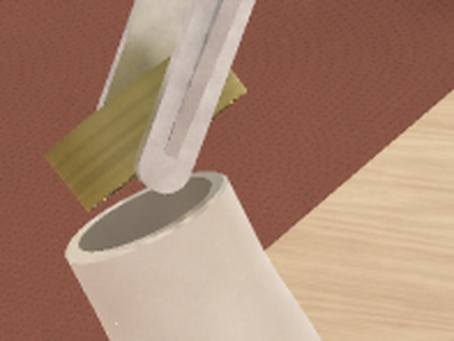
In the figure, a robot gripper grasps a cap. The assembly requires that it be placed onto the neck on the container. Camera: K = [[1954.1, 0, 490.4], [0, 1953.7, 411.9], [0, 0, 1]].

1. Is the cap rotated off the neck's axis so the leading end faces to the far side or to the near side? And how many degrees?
15.3 degrees to the near side
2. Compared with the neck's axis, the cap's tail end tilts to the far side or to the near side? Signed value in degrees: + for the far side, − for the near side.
+15.3
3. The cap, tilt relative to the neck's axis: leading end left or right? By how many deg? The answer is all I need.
10.9 degrees right
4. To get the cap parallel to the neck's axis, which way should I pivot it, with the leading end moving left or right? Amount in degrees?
10.9 degrees left
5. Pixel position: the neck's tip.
[145, 213]
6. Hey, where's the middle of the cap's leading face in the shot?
[168, 151]
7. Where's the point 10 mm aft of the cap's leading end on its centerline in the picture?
[140, 115]
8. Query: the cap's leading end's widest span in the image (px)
199
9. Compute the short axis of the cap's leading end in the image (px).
3
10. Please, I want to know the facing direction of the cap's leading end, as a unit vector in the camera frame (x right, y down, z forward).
[0.59, 0.78, 0.19]
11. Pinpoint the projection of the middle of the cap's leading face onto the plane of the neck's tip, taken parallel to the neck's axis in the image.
[189, 193]
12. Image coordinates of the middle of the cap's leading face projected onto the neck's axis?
[123, 172]
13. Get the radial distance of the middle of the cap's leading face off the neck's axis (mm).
11
